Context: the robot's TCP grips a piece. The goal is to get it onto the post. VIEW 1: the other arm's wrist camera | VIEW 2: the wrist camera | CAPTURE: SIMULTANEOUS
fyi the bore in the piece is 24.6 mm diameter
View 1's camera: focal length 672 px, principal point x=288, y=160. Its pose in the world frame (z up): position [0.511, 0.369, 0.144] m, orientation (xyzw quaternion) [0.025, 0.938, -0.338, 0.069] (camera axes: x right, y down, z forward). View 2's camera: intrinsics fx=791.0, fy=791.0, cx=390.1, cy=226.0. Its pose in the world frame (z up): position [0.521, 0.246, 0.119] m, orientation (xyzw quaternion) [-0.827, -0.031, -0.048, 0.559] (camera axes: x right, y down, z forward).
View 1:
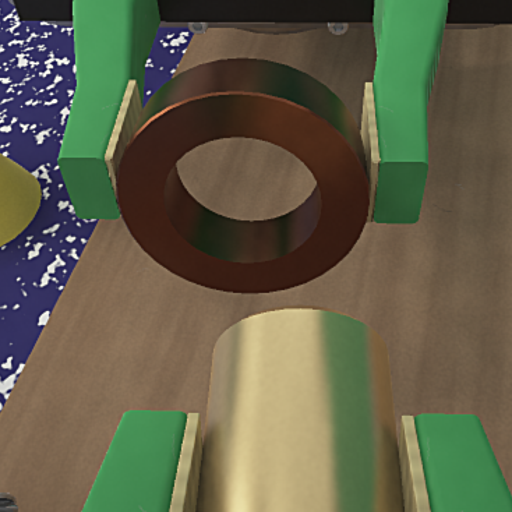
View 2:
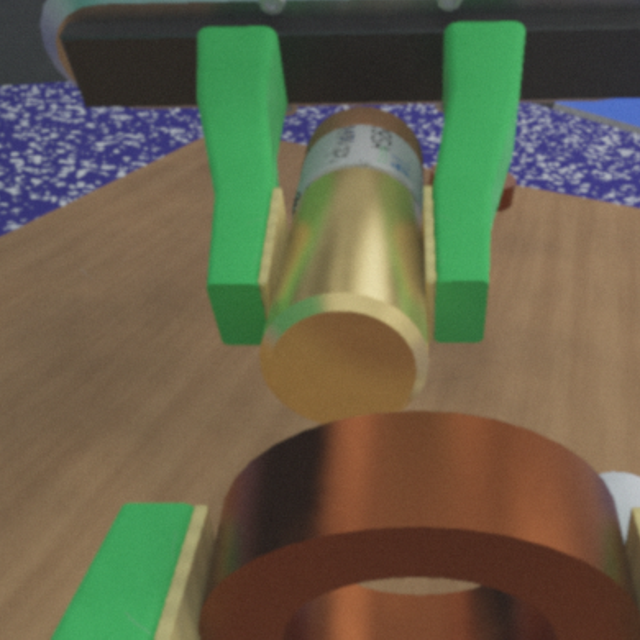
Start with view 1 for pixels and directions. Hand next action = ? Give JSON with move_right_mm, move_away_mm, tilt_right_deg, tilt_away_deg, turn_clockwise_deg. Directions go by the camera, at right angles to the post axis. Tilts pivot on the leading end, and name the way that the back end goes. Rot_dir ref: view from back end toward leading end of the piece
{"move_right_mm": 9.1, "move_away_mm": -0.9, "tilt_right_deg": -1, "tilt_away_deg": -9, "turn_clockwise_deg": 0}
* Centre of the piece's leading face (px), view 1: x=242, y=204
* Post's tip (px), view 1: x=300, y=347
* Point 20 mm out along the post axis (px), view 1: x=301, y=228
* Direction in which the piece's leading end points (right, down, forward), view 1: [-0.03, 0.56, -0.83]
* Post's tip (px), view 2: x=343, y=370
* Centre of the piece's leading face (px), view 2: x=418, y=533
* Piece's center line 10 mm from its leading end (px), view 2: x=418, y=636
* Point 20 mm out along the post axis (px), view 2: x=331, y=492
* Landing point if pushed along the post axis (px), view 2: x=414, y=372
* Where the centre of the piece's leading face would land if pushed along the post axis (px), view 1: x=229, y=348
